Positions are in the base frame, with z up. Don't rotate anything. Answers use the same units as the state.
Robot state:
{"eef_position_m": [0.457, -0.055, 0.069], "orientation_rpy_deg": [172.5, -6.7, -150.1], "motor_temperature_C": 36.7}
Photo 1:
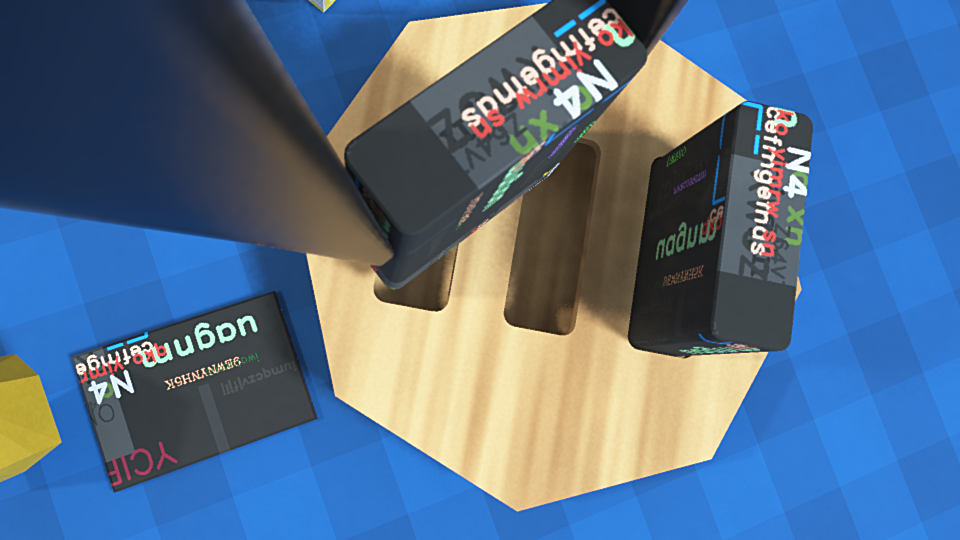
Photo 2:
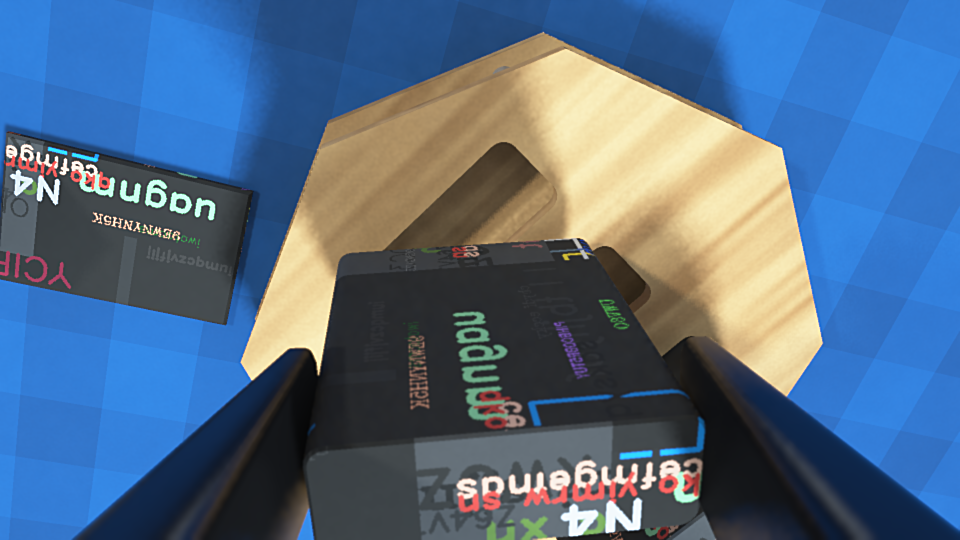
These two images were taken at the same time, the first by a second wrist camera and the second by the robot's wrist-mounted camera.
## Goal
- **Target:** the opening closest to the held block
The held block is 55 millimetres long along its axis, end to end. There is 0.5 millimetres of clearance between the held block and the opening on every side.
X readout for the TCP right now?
0.457 m
